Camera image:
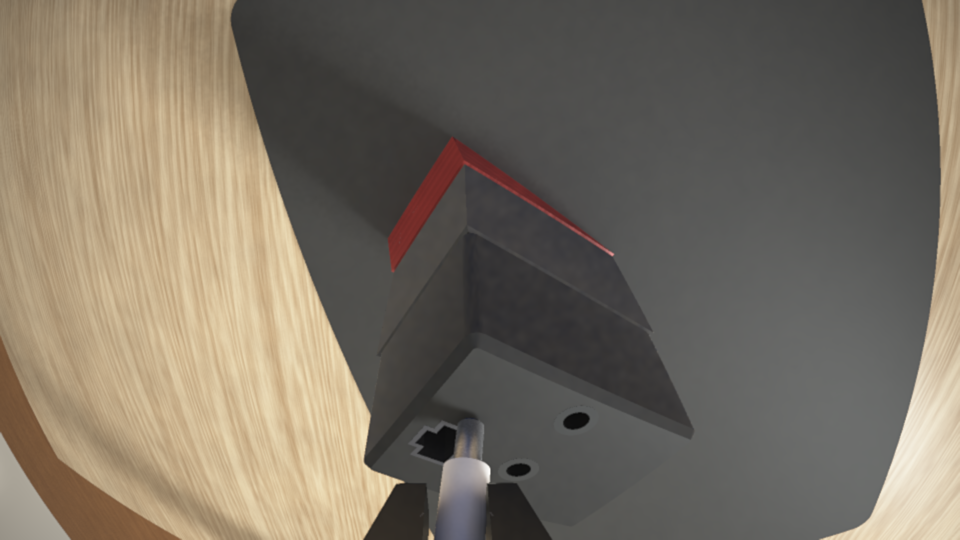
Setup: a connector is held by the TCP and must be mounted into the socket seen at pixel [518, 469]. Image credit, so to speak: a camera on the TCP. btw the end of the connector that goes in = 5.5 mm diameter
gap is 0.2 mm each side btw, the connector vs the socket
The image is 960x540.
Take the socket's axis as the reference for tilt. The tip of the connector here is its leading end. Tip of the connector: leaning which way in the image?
Right

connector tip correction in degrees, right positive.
-7

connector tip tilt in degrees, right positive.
7

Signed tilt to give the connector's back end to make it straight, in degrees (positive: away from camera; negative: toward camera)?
-5°

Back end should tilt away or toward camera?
toward

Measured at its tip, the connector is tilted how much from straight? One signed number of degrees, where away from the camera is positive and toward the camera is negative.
-5°

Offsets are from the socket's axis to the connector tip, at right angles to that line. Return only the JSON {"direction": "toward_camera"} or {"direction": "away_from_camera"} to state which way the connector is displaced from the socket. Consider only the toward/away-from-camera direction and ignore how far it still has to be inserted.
{"direction": "toward_camera"}

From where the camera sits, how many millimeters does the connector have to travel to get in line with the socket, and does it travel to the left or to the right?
9.5 mm, to the right

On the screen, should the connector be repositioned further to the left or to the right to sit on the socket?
It should be repositioned further to the right.

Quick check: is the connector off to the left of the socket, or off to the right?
It's off to the left.
